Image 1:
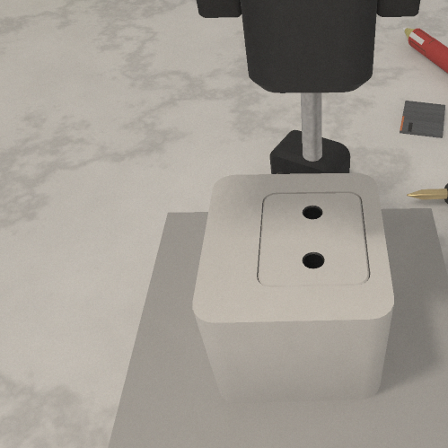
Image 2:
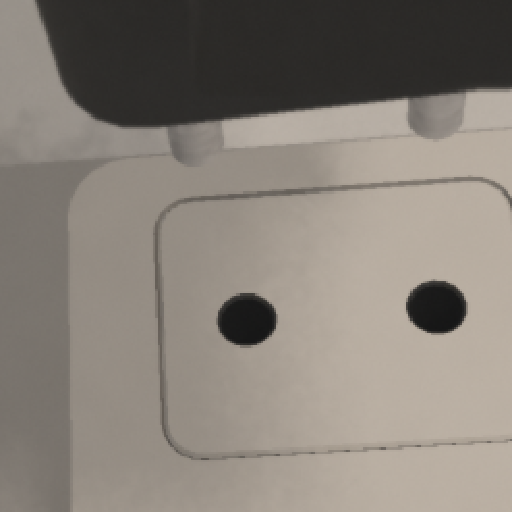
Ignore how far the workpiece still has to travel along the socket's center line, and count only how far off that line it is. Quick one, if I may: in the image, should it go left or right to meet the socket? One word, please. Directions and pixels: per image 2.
right
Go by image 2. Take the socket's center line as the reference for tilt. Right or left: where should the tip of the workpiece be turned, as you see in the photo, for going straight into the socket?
left
